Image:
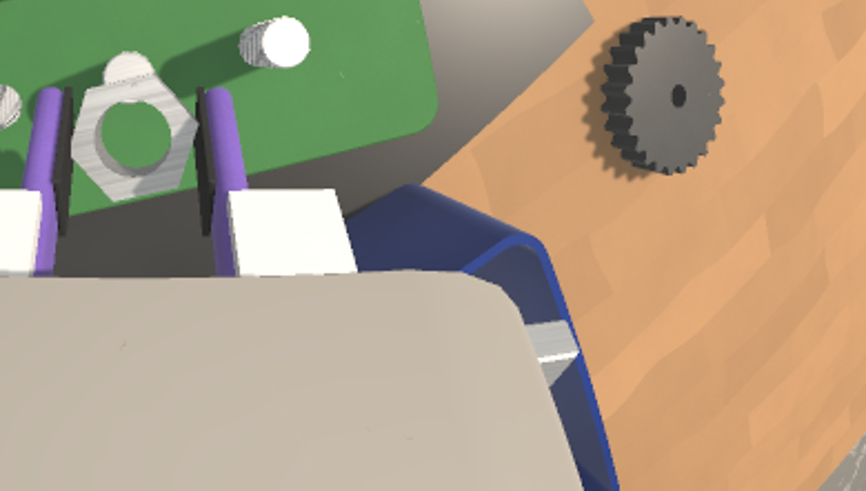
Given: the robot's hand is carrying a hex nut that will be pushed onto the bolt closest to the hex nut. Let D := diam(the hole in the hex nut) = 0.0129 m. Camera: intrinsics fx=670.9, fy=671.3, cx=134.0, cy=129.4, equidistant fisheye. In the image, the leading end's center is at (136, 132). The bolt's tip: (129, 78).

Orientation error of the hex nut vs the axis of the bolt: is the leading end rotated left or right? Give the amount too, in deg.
right, 4°
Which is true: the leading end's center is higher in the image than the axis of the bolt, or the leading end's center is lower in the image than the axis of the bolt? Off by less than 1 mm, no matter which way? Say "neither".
lower
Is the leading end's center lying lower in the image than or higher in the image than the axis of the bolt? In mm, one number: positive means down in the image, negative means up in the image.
9.0
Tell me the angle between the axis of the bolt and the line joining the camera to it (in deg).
1°
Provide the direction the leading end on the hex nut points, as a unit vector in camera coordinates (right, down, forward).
[0.07, -0.10, 0.99]
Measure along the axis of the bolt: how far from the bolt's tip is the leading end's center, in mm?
Unclear from nearly end-on: probably 28 to 44 mm. A look from the side would settle it.
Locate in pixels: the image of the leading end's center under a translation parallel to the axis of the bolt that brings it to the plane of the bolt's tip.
(136, 118)
